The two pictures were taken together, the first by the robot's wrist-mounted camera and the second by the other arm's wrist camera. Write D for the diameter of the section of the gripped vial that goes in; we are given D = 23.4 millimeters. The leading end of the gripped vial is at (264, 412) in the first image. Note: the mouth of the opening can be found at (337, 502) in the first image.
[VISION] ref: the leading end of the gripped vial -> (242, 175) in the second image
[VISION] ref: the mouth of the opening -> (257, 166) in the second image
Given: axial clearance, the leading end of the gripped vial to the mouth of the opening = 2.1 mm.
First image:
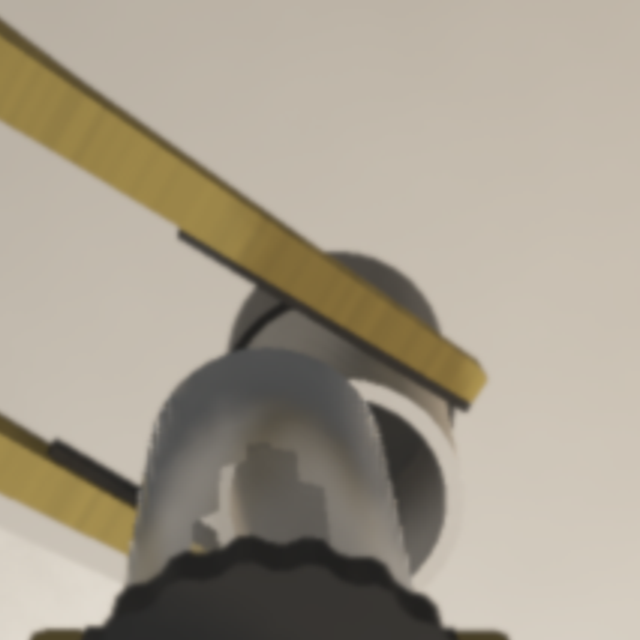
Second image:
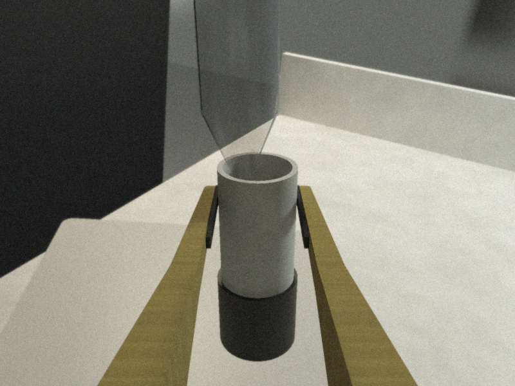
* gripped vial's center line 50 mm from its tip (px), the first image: (267, 550)
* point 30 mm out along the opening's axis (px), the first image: (339, 587)
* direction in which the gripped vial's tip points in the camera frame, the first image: [-0.01, -0.34, 0.94]
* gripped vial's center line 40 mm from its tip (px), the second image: (237, 44)
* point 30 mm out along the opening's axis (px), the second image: (257, 78)
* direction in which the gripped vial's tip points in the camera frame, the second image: [0.02, 0.91, 0.41]
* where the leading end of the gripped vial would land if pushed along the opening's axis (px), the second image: (242, 181)
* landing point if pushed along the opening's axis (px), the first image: (264, 408)
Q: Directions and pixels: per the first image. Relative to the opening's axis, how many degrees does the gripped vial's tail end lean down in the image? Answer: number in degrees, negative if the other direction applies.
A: 0
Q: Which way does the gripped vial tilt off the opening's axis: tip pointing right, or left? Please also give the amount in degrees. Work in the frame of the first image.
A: left, 2 degrees
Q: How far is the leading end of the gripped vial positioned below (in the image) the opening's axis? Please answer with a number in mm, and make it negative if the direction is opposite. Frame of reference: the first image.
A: -10.6
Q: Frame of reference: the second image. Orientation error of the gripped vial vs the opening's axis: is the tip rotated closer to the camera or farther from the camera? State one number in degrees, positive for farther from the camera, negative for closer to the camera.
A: -2
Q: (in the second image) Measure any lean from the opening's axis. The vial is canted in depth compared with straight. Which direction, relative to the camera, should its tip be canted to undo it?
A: Away from the camera
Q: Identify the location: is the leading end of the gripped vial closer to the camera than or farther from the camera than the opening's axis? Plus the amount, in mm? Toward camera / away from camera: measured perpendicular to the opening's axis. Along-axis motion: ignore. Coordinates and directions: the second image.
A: closer, 12.4 mm
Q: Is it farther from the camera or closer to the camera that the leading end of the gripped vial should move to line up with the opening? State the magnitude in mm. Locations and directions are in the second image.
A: farther, 12.4 mm
